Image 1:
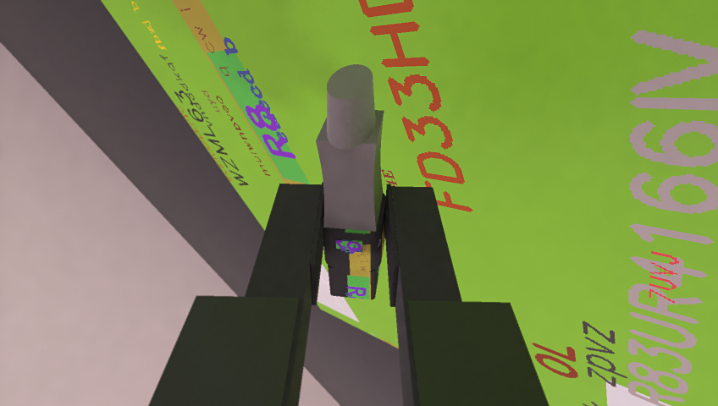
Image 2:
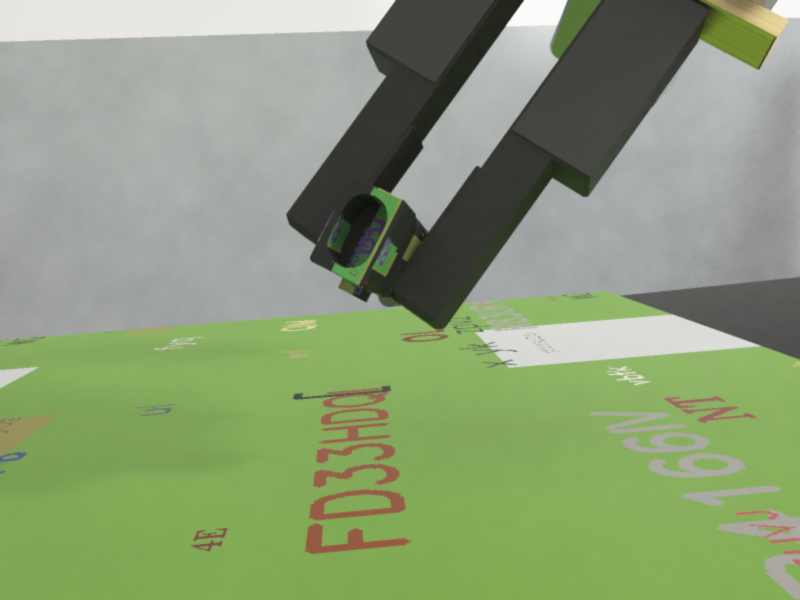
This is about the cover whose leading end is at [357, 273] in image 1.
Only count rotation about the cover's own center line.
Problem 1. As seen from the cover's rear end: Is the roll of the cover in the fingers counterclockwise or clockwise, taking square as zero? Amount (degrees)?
Clockwise, 8 degrees
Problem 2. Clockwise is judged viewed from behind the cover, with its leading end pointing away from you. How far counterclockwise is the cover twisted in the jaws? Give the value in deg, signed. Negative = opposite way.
-8
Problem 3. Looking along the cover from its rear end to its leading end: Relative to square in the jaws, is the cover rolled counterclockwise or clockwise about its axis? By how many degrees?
Clockwise, 8 degrees
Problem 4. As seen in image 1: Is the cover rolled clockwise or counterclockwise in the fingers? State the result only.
Clockwise
